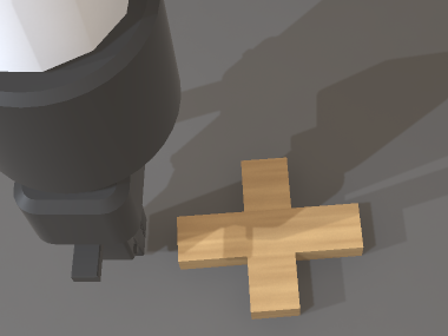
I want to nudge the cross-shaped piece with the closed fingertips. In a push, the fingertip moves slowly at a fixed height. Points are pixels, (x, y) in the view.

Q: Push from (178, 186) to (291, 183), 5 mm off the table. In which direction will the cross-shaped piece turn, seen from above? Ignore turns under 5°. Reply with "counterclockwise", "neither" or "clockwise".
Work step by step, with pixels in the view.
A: In the view, it goes mostly right.
The center of mass is at (269, 236).
The push's line passes above the center of mass.
Pushing right, above the center of mass, turns it clockwise.
Answer: clockwise
